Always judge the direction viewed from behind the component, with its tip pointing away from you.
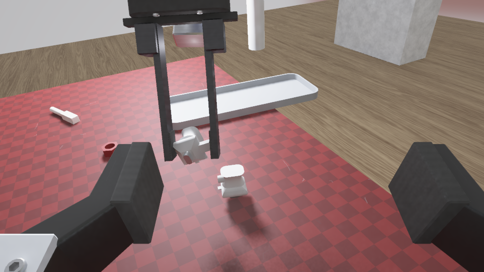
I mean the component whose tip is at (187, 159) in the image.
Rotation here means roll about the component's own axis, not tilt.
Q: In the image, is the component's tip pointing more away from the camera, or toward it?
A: Toward
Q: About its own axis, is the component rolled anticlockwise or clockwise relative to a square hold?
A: Clockwise
